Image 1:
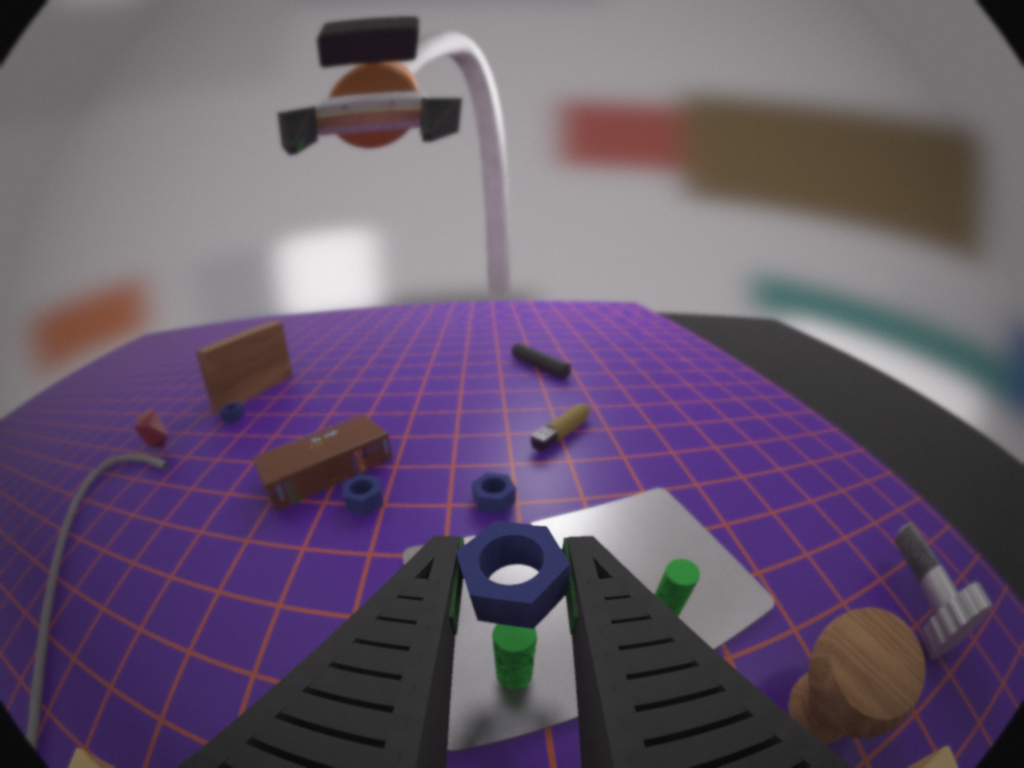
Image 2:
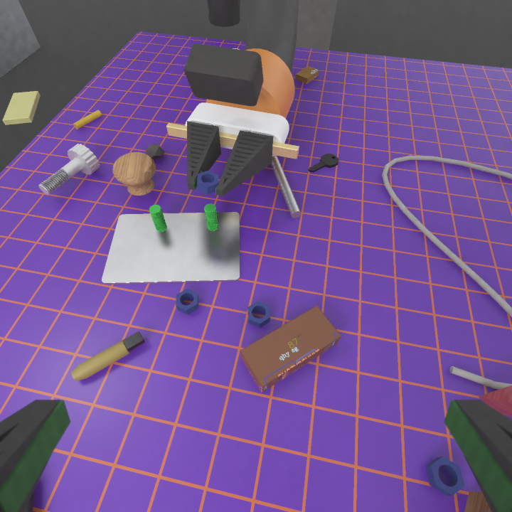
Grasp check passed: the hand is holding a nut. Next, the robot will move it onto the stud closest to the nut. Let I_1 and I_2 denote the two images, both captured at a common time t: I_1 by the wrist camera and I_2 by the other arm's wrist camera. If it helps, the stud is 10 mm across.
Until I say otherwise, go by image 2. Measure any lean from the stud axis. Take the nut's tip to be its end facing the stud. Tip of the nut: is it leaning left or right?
Left.
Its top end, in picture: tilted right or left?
right
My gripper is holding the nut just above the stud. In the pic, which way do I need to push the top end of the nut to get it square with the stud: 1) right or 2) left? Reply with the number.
2
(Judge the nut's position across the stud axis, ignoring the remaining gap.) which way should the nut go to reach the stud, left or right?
left
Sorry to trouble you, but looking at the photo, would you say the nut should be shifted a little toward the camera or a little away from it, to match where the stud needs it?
toward
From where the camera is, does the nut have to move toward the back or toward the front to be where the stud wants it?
front
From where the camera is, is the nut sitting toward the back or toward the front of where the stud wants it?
back
